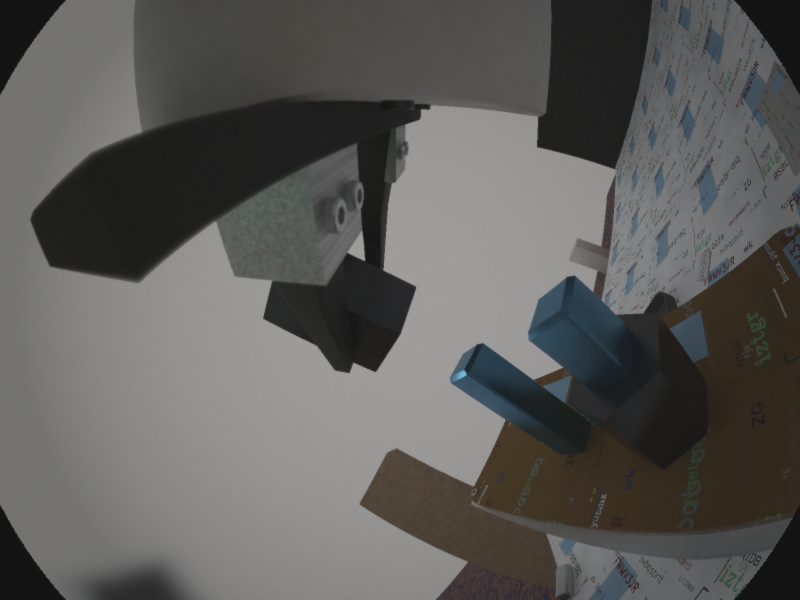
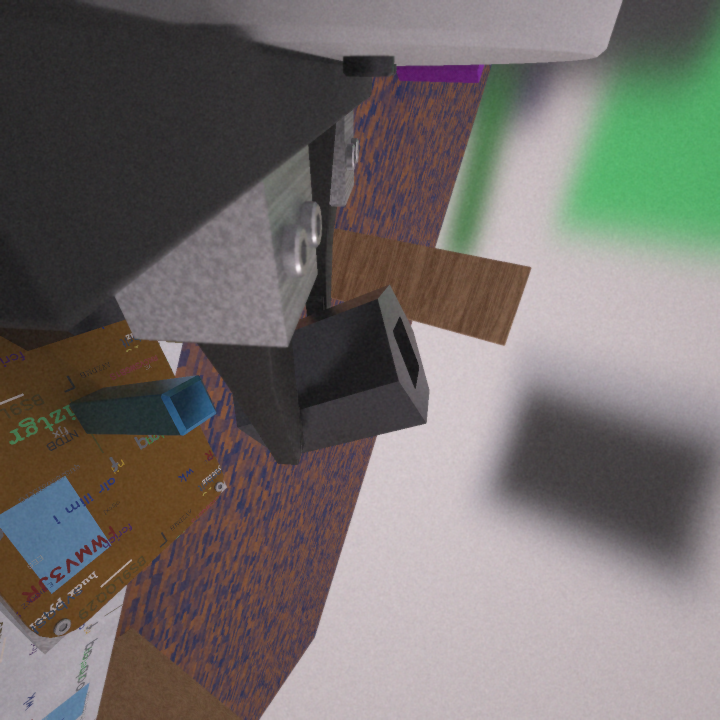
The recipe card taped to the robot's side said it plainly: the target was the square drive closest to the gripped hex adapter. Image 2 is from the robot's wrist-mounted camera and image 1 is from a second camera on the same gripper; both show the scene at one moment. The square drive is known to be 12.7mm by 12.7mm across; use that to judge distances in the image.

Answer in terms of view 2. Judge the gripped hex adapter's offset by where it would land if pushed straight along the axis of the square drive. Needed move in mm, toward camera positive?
4.2 mm
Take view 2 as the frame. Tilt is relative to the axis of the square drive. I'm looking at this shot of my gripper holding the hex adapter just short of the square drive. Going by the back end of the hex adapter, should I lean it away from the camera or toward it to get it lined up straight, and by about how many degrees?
Toward the camera, 11°
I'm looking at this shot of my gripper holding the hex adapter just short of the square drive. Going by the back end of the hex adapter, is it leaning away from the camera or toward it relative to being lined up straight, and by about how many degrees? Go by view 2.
Away from the camera, 11°
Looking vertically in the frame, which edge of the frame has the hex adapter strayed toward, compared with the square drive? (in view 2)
The top edge
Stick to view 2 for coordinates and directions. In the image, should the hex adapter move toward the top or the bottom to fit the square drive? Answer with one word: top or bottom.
bottom
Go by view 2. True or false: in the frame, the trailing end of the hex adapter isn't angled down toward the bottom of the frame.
True
